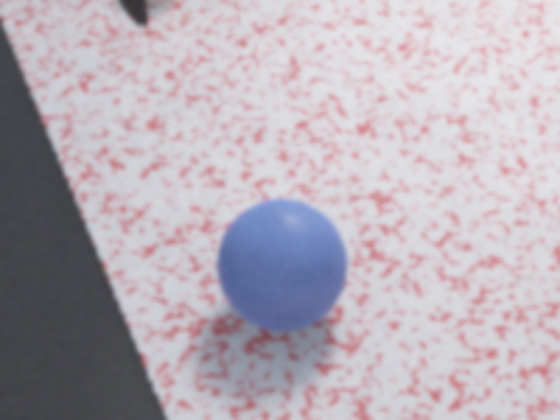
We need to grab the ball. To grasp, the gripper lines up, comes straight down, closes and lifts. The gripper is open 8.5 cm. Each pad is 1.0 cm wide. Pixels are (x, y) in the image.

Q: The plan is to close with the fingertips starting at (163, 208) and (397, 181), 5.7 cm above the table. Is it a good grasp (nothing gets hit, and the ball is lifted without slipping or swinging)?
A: No.
